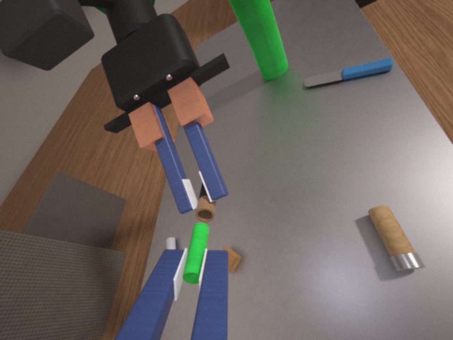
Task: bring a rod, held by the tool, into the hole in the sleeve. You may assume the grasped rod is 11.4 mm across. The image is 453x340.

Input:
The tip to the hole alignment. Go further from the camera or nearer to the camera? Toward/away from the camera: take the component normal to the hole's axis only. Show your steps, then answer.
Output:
Tip at (201, 228), hole at (205, 215)
Gap along the axis ≈ 15.9 mm
Pushed straight in, it lands at (203, 212)
Its miss has a component of 2.4 px nearer to the camera
Scale that way ≈ 0.92 px/mm
Offset = 2.4 / 0.92 = 2.6 mm
=> further
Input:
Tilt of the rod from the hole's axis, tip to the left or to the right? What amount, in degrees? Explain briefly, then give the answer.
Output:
Tip at (201, 228)
30 mm back along its center line: (194, 267)
If it were straight, that would be at (194, 267)
The difference has a component of 0.2 px to the left
At about 1.69 px/mm, that's 0.2 / 1.69 = 0.1 mm
Its back end leans asin(0.1 / 30) = 0° that way
=> 0 degrees
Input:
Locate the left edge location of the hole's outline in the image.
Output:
(197, 214)
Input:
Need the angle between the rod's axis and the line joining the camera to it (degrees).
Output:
48 degrees
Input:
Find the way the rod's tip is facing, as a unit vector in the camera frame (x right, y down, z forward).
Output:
[0.02, -0.52, 0.85]
